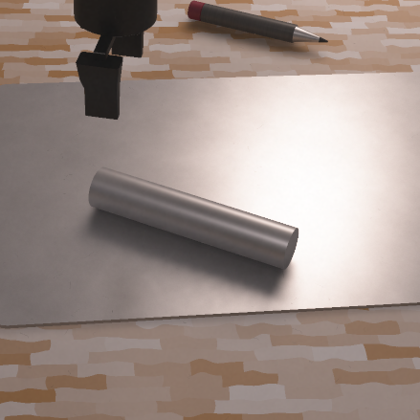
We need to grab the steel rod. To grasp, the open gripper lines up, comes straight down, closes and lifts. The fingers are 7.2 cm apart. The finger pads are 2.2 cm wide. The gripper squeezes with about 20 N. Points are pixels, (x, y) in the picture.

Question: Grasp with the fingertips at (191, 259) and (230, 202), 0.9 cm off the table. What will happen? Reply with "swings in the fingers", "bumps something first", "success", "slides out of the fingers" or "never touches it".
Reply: success
